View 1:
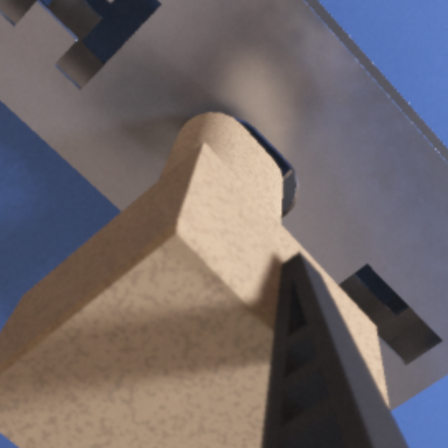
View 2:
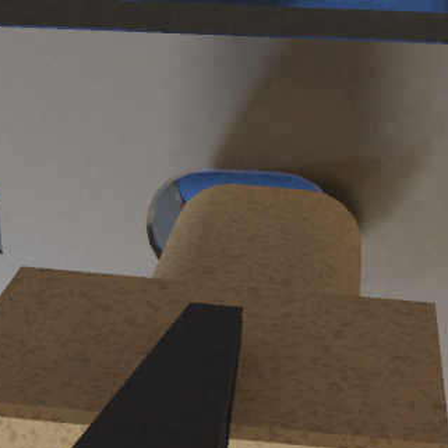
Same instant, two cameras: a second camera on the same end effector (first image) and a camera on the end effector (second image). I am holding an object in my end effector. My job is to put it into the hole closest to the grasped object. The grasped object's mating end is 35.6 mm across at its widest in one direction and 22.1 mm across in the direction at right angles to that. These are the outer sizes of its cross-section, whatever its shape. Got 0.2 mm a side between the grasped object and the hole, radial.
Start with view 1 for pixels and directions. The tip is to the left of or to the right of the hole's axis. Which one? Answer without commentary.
Left

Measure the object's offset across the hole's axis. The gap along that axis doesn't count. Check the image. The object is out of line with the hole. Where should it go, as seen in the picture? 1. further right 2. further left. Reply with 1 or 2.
1

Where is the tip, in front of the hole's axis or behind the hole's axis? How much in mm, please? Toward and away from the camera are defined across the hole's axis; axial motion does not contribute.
In front, 3 mm

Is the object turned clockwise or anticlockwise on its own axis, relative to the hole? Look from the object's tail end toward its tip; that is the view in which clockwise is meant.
Clockwise

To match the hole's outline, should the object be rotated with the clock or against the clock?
against

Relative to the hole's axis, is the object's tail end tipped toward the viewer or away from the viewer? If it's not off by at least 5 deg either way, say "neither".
neither
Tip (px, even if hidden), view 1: [229, 165]
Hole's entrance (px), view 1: [243, 172]
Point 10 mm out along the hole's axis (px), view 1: [241, 185]
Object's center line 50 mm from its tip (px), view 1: [212, 242]
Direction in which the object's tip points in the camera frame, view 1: [0.08, -0.47, 0.88]
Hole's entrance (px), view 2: [242, 230]
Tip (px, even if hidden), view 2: [268, 240]
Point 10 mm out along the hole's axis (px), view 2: [236, 249]
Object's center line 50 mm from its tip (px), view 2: [241, 357]
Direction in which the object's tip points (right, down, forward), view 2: [0.08, -0.46, 0.88]
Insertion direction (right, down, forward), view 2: [0.08, -0.46, 0.88]
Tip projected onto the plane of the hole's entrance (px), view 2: [270, 232]
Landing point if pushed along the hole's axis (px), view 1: [231, 159]
